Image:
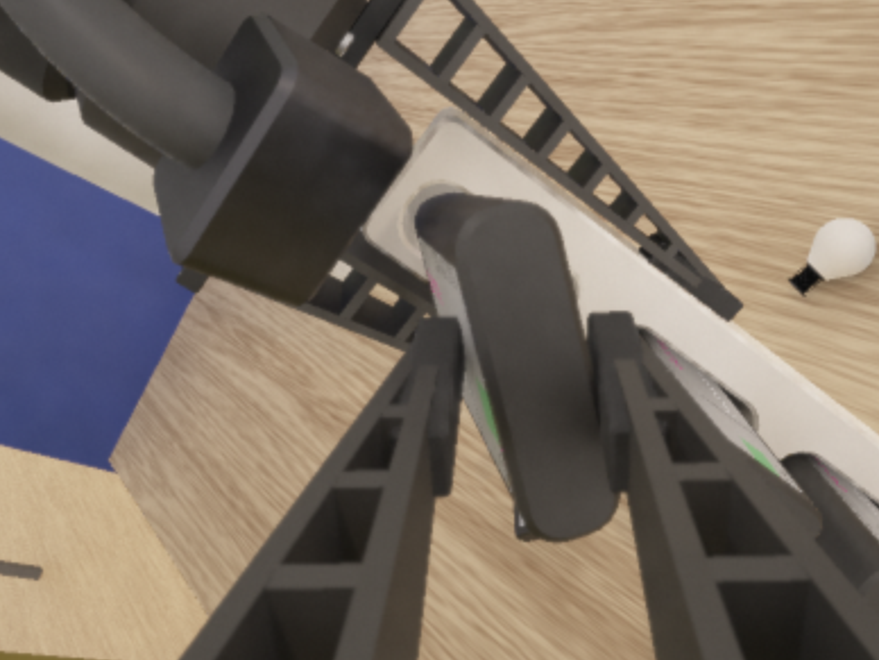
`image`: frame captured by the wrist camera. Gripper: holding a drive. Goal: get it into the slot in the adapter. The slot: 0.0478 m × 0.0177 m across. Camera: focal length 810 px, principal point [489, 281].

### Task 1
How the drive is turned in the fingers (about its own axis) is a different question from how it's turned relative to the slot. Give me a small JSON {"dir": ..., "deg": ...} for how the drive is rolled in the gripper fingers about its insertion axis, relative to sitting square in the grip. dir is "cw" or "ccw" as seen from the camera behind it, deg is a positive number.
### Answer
{"dir": "ccw", "deg": 11.7}
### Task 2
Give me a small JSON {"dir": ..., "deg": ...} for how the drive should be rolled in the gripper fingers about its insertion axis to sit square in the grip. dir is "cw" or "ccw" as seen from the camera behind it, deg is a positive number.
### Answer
{"dir": "cw", "deg": 11.7}
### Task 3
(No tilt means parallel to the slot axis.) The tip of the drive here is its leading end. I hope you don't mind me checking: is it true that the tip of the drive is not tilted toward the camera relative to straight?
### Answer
Yes
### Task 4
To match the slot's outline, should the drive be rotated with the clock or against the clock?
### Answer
against
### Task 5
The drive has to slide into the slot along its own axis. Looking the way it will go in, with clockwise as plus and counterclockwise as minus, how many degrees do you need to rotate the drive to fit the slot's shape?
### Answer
-39.4°
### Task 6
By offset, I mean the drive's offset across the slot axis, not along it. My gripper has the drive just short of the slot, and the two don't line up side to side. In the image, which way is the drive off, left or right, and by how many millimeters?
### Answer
Left, 7.1 mm
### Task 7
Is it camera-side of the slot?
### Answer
Yes.
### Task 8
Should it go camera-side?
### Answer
No.
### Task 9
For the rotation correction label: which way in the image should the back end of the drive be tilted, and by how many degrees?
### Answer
Left, 7.7°
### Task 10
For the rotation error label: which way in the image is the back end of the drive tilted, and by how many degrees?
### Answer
Right, 7.7°
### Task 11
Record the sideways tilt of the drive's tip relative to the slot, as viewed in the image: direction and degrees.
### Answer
Left, 7.7°
